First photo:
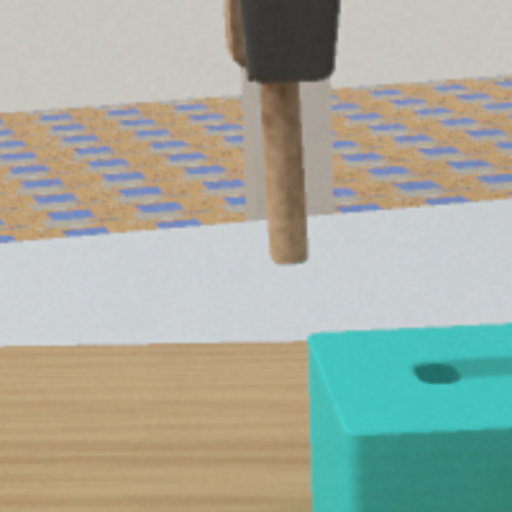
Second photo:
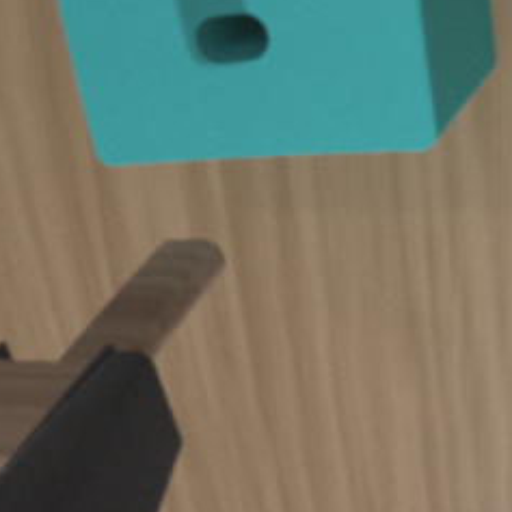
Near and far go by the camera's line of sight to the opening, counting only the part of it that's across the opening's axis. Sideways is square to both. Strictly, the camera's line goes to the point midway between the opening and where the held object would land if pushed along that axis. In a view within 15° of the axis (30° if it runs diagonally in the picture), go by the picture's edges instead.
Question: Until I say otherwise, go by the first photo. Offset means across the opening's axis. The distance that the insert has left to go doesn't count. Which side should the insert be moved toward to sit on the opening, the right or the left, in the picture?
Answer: right

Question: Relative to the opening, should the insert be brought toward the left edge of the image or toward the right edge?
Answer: It should be brought toward the right edge.

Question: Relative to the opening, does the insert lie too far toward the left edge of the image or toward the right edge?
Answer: It lies too far toward the left edge.

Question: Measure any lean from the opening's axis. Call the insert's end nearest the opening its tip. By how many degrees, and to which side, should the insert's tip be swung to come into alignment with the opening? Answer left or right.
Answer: 1.6 degrees, left

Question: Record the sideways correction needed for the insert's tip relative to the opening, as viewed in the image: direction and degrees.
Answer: Left, 1.6°

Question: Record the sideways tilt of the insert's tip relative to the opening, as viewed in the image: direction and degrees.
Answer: Right, 1.6°
